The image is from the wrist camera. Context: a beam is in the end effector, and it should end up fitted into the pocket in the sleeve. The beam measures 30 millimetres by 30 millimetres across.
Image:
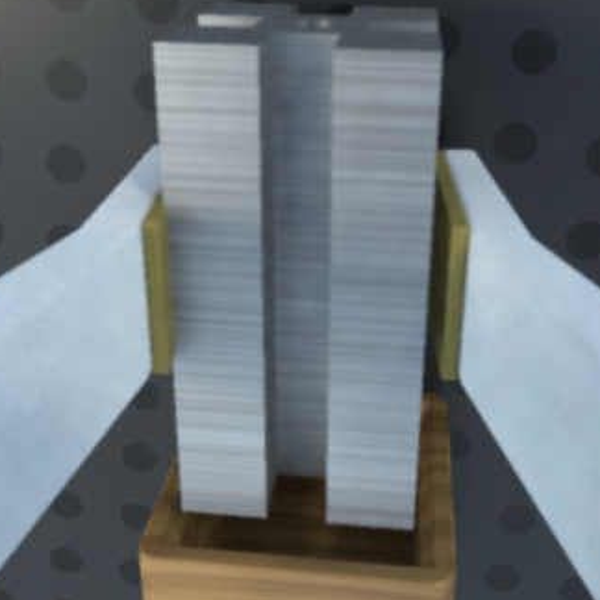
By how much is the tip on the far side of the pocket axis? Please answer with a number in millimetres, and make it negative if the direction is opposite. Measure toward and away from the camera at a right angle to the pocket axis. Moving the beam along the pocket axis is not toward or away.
0
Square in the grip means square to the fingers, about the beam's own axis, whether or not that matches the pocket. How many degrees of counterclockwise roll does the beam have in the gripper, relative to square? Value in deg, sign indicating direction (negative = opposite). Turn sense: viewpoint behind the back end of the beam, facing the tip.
-5
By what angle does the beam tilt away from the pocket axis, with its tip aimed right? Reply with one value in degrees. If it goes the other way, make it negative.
0
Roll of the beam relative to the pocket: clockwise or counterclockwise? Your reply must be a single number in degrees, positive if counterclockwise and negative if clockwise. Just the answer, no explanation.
0
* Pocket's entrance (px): [311, 463]
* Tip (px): [310, 445]
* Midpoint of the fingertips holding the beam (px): [313, 212]
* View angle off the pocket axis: 51 degrees
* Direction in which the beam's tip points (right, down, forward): [-0.01, 0.94, 0.35]
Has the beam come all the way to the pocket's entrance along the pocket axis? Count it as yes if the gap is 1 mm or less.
No
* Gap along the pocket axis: 3 mm
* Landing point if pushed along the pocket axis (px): [310, 464]
